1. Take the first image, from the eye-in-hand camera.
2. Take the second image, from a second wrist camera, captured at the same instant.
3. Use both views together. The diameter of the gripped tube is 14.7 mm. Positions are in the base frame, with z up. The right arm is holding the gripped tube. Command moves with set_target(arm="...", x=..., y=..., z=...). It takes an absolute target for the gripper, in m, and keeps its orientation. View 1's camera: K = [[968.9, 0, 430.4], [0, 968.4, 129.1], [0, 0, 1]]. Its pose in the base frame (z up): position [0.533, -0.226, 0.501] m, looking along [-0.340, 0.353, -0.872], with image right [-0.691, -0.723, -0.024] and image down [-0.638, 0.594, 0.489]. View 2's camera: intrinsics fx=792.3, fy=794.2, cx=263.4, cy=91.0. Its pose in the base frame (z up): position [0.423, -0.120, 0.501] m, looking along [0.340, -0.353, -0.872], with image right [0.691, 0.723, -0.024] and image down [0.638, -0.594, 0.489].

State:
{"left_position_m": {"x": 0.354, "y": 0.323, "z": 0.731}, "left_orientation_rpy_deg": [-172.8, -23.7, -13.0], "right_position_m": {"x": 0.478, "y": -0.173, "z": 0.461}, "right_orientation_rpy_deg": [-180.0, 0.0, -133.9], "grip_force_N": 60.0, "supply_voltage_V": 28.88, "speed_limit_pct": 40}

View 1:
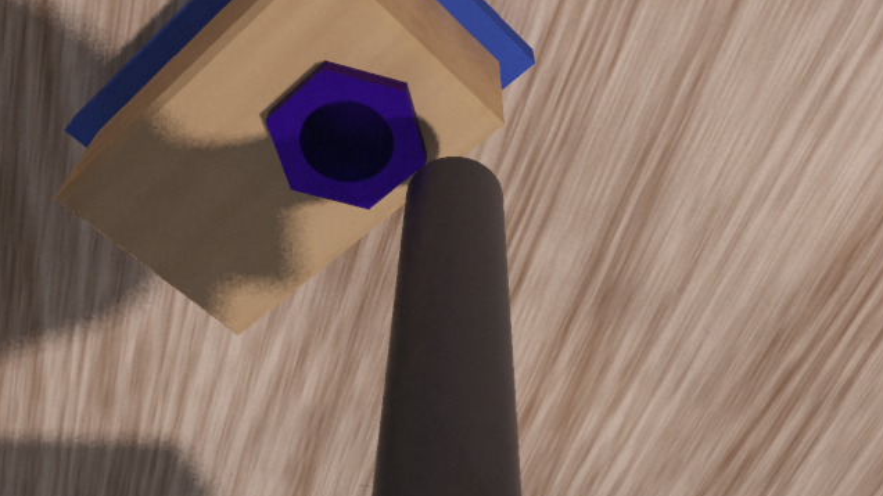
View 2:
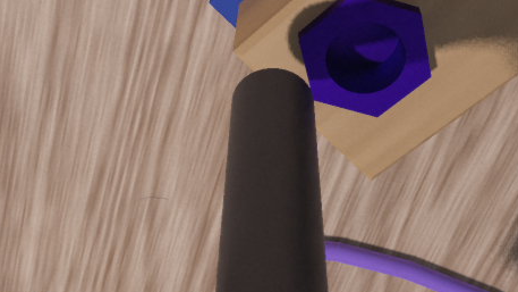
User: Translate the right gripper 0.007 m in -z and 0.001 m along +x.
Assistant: set_target(arm="right", x=0.479, y=-0.173, z=0.454)
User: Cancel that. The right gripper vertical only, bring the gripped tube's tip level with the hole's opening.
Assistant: set_target(arm="right", x=0.478, y=-0.173, z=0.444)
